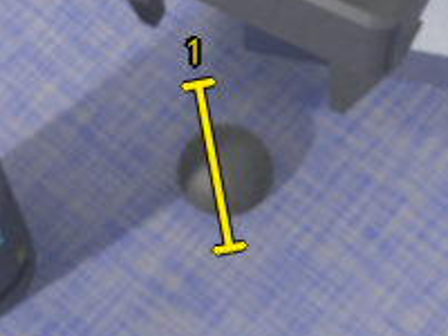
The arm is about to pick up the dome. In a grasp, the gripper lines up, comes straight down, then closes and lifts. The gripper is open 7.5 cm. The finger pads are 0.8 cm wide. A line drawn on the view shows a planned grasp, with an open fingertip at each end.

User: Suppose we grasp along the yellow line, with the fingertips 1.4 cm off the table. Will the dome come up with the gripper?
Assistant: No
